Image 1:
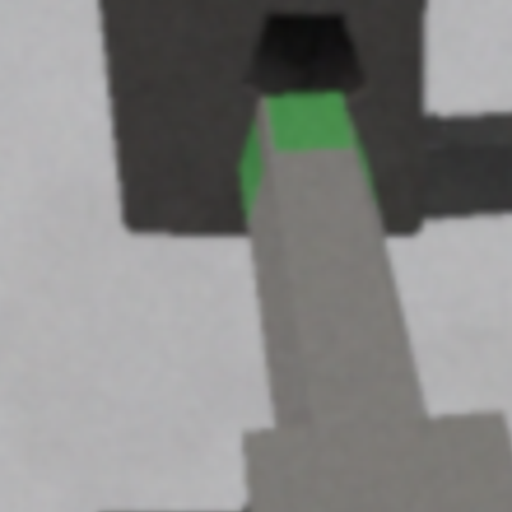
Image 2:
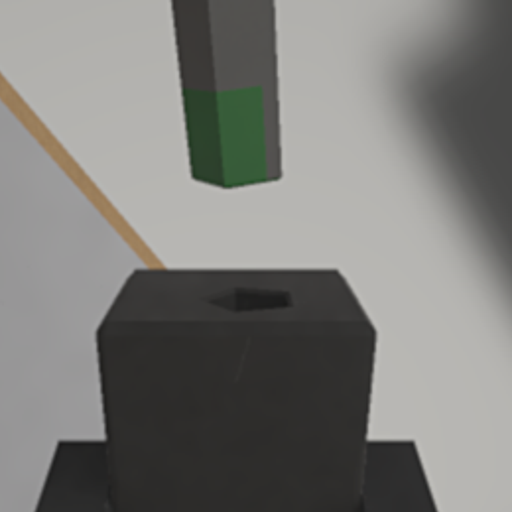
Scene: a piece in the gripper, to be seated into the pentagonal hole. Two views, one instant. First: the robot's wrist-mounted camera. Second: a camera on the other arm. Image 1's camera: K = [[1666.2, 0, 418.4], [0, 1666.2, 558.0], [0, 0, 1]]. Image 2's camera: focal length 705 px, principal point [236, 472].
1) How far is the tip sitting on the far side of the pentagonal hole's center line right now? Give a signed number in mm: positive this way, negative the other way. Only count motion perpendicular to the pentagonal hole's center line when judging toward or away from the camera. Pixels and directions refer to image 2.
0
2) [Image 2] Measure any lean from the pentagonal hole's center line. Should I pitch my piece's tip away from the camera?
No.
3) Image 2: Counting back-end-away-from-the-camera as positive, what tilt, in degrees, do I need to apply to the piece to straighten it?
7.9 degrees
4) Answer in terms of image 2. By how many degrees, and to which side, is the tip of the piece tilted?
4.6° to the right
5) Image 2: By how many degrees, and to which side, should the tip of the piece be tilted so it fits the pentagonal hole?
4.6° to the left
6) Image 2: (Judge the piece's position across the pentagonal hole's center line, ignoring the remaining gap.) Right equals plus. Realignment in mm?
2 mm
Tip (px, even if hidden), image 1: [302, 143]
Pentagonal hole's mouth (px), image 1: [306, 67]
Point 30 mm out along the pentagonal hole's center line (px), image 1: [295, 159]
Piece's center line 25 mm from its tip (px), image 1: [322, 247]
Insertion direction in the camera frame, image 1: [-0.01, -0.61, 0.79]
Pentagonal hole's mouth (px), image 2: [249, 298]
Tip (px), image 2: [240, 176]
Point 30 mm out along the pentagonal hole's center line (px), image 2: [251, 120]
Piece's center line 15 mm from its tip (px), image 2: [233, 78]
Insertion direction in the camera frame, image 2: [0.00, 0.88, 0.47]
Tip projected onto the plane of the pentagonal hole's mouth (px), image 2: [240, 299]
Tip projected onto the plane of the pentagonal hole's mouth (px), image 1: [309, 79]
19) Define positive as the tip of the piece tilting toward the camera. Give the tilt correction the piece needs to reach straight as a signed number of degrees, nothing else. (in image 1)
-3.6
